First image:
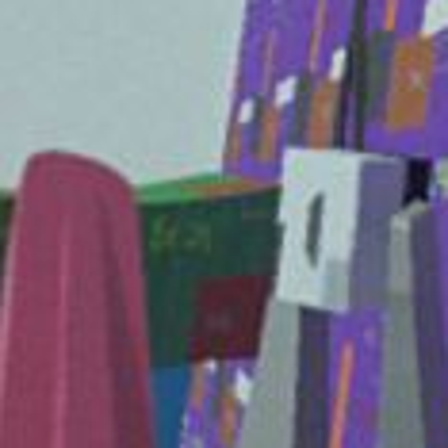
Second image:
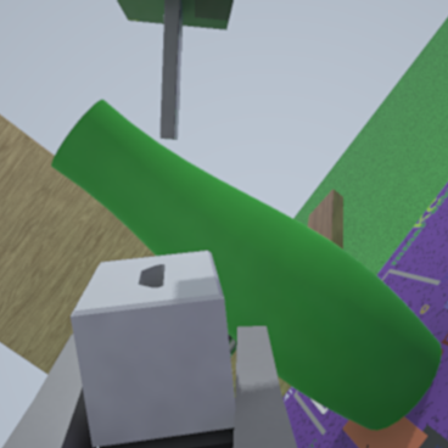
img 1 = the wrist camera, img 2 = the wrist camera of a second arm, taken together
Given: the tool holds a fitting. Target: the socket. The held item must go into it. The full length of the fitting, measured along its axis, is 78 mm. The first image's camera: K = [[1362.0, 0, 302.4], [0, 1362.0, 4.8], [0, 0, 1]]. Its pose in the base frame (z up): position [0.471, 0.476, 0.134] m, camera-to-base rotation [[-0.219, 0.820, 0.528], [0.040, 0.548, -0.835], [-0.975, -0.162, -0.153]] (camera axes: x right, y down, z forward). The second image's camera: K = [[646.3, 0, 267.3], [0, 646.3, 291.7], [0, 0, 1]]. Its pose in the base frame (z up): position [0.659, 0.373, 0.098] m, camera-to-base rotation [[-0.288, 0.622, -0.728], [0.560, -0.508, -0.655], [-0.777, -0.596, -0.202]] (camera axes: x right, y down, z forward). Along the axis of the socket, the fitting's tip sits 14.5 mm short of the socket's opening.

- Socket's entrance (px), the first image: [313, 229]
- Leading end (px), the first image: [276, 258]
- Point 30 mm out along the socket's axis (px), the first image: [190, 237]
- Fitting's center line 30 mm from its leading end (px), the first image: [169, 272]
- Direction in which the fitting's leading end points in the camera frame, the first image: [0.42, 0.11, 0.90]
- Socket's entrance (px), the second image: [152, 275]
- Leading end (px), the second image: [168, 139]
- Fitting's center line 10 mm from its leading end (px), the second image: [172, 34]
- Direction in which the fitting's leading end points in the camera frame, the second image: [-0.07, 0.97, 0.21]
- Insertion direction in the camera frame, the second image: [0.08, 0.96, 0.26]
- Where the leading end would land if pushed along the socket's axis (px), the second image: [185, 278]
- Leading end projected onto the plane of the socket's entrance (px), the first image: [331, 253]

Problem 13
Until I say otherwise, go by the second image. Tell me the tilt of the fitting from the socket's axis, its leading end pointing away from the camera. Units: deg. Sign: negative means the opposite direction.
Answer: -1

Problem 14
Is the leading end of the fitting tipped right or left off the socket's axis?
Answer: Left

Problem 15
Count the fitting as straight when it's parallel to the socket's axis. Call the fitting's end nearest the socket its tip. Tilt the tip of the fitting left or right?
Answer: Right

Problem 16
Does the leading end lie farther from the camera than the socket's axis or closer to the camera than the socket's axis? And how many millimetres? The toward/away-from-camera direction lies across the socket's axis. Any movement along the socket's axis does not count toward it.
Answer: Closer, 3.2 mm

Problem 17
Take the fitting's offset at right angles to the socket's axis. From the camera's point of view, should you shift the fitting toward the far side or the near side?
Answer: The far side

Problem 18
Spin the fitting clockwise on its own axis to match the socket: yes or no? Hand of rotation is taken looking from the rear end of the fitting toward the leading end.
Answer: No

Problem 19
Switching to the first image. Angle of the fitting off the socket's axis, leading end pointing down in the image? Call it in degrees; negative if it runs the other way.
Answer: -1
